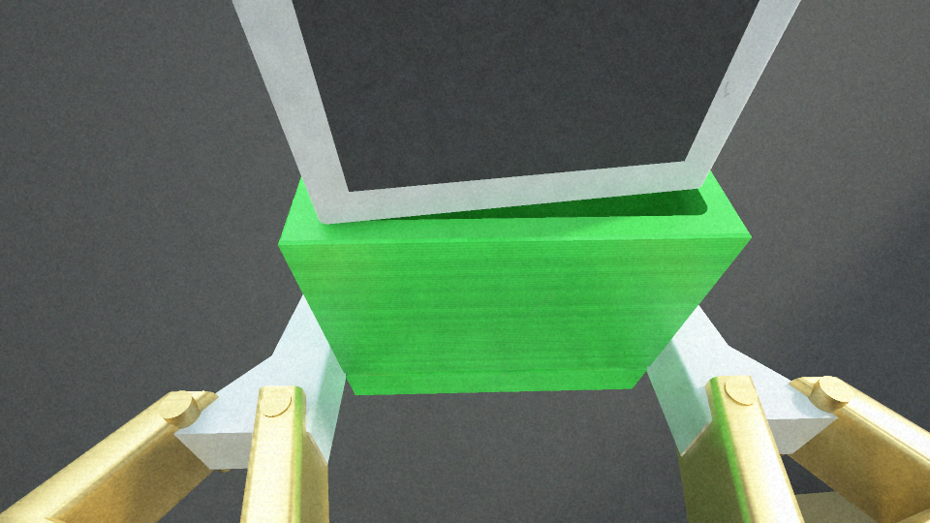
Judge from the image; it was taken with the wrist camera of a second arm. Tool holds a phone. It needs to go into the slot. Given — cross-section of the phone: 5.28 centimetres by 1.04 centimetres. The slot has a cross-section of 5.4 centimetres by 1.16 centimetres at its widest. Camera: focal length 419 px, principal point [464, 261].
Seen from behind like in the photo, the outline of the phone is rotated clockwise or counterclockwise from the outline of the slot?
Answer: counterclockwise
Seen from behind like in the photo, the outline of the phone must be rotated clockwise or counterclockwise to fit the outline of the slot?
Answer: clockwise
